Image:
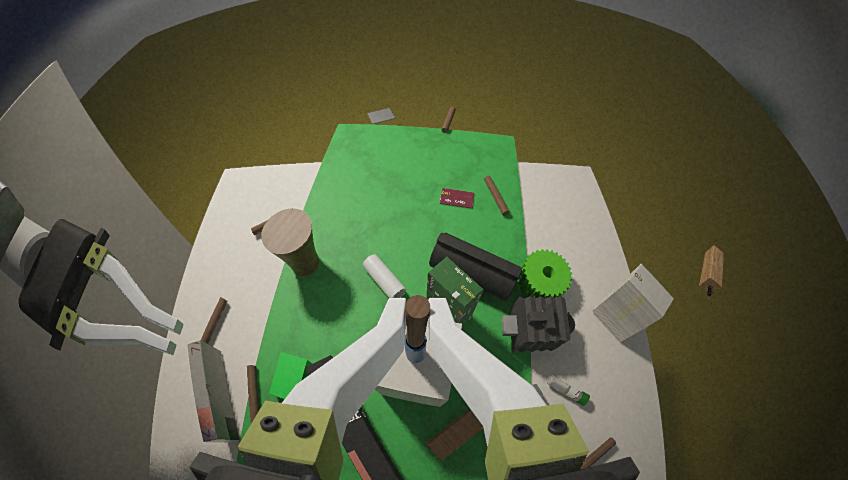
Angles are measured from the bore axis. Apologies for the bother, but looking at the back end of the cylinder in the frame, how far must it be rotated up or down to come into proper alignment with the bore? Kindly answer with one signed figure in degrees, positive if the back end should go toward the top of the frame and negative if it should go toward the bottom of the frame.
+2°
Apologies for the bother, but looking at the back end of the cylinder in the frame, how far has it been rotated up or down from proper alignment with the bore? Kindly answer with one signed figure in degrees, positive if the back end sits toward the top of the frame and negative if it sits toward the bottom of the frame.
-2°
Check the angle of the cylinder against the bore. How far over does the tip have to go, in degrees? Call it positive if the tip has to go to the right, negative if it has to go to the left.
+2°
